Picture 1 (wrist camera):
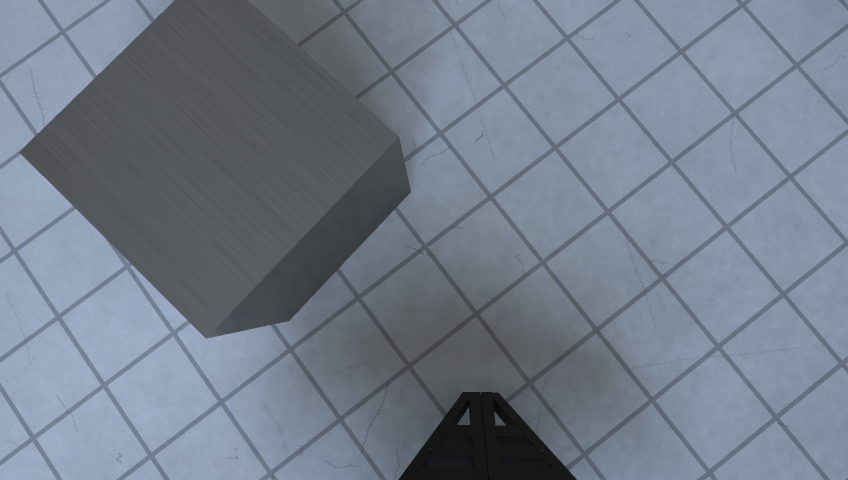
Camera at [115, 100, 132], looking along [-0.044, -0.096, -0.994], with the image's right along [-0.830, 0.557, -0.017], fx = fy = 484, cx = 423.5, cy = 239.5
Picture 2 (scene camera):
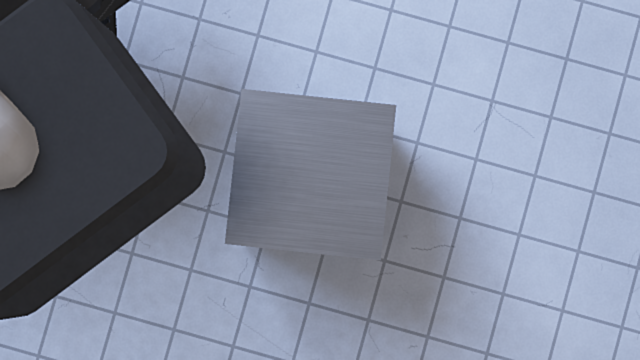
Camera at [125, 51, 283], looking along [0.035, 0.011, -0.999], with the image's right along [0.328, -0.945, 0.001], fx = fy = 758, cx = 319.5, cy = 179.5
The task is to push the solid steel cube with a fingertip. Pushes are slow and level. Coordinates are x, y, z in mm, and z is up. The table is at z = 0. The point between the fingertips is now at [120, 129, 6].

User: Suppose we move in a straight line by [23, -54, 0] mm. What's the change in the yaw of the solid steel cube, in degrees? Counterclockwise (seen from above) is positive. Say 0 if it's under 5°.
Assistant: -15

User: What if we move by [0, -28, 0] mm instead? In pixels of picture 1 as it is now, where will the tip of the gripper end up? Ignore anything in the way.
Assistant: [417, 302]

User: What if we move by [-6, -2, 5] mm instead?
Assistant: [497, 378]
